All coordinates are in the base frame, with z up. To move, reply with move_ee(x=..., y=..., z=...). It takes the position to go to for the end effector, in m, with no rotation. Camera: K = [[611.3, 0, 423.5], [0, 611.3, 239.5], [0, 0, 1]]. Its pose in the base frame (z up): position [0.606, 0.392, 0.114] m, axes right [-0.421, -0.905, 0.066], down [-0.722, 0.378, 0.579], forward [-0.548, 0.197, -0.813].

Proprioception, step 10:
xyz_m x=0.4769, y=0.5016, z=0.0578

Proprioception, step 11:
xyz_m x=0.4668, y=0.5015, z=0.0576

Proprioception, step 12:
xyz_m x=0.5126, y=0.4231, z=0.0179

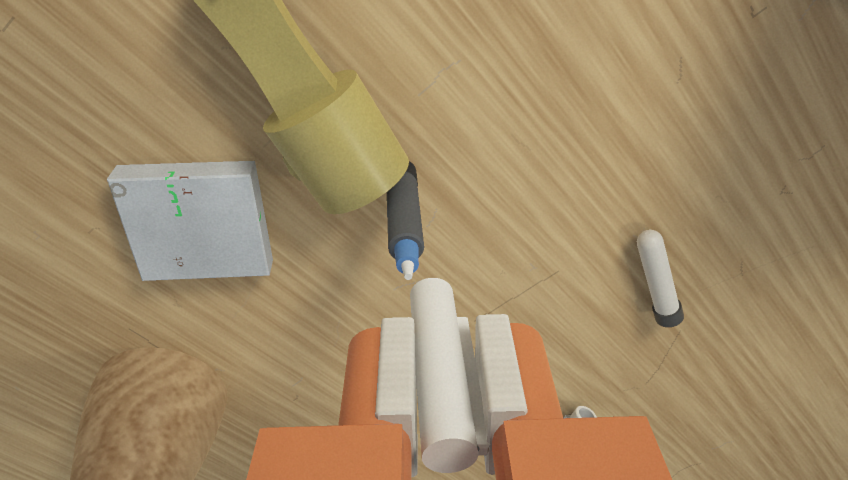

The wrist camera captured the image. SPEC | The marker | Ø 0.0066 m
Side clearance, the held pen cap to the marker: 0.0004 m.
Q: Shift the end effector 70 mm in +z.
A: move_ee(x=0.5126, y=0.4231, z=0.0879)
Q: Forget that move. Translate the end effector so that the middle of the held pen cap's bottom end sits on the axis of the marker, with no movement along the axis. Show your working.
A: Now at x=0.5126, y=0.4231, z=0.0179
Move by x=0.0002, y=0.0057, z=0.0000
x: 0.5126 + 0.0002 = 0.5128
y: 0.4231 + 0.0057 = 0.4288
z: 0.0179 + 0.0000 = 0.0179
Answer: move_ee(x=0.5128, y=0.4288, z=0.0179)
